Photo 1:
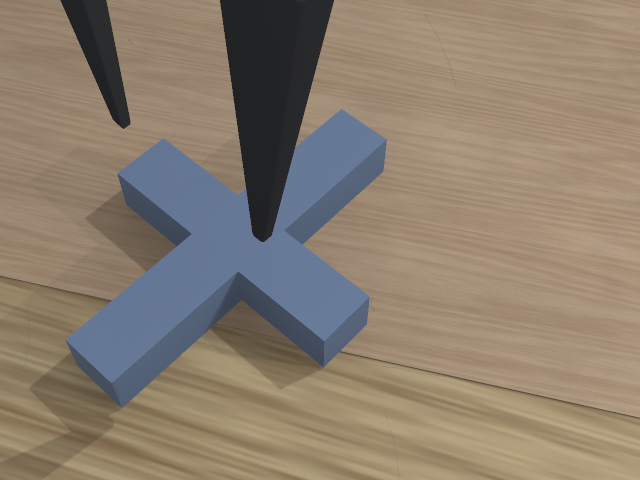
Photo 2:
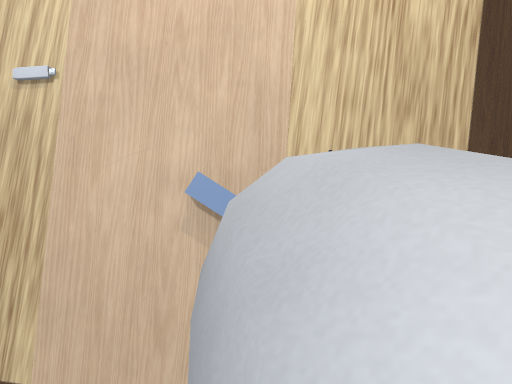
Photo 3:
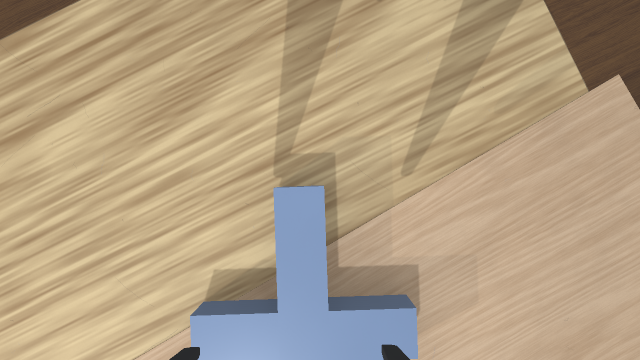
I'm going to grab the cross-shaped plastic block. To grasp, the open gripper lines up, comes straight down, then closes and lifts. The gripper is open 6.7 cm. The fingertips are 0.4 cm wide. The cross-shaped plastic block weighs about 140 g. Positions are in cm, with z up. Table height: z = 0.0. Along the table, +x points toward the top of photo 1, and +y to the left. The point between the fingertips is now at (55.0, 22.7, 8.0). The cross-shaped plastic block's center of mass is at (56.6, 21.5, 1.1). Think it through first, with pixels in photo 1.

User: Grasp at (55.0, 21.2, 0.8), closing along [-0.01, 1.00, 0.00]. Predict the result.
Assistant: Open fingertips: (163, 285) and (325, 285)
Their height above the table: 0.8 cm
Way in: a finger hits the cross-shaped plastic block at (158, 264).
Answer: A finger hits the cross-shaped plastic block on the way in.
